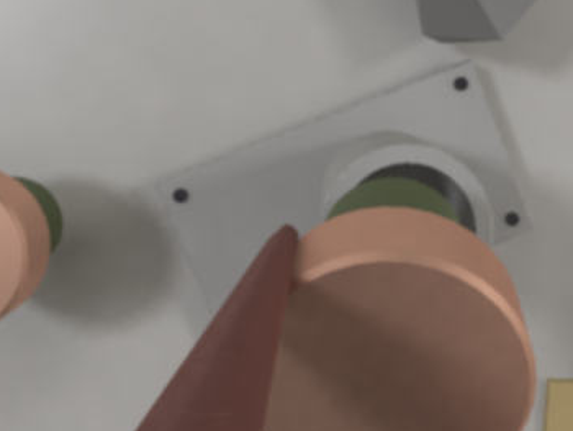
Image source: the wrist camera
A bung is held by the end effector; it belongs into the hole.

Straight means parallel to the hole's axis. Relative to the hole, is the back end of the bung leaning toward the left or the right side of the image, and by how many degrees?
Toward the left side, 5 degrees

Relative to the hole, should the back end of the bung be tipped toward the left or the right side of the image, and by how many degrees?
Toward the right side, 5 degrees

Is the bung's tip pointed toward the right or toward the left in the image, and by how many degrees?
Toward the right, 5°

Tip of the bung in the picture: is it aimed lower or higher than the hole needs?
higher

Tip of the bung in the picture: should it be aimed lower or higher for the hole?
lower

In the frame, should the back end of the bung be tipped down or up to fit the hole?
up

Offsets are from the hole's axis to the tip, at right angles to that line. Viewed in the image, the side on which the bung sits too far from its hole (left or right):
Left

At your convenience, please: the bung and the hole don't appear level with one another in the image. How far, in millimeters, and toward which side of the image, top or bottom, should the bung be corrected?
Toward the bottom, 0.8 mm

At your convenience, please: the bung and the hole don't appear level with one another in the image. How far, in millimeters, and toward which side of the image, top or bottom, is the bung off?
Toward the top, 0.8 mm
